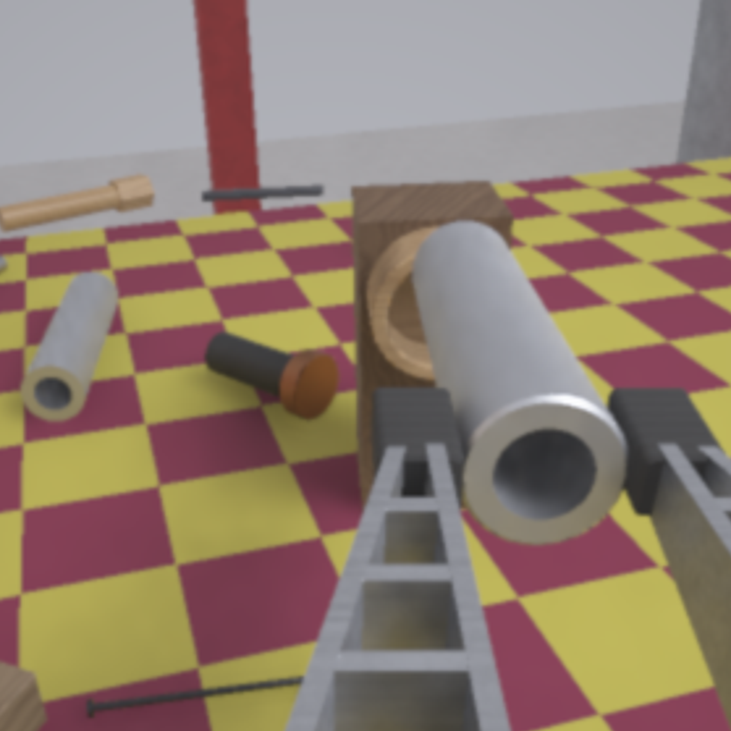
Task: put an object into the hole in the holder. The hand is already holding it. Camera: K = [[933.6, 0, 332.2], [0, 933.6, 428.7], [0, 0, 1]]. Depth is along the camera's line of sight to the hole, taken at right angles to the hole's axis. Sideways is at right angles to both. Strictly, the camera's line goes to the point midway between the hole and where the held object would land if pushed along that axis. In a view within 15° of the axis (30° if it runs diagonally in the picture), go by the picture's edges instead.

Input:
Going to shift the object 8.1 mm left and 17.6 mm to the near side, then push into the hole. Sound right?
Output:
No. That move goes the wrong way. Tilt the object's rear end 4.9 degrees to the far side, pivoting on its tip. Shift the object 8.1 mm left and 17.6 mm to the far side. Then push it straight in.
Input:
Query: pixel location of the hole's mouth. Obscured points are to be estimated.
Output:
(442, 316)
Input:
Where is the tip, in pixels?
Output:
(462, 271)
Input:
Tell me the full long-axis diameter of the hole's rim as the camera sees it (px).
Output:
112
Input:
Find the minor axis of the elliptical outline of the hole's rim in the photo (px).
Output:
100
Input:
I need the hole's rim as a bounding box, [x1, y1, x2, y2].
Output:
[387, 264, 497, 366]
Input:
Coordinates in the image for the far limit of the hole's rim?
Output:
(460, 362)
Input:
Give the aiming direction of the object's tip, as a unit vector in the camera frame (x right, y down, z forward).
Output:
[0.01, -0.43, 0.90]
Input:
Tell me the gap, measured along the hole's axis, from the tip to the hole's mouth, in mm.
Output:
19.8
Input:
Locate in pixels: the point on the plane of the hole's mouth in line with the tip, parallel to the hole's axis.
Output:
(449, 242)
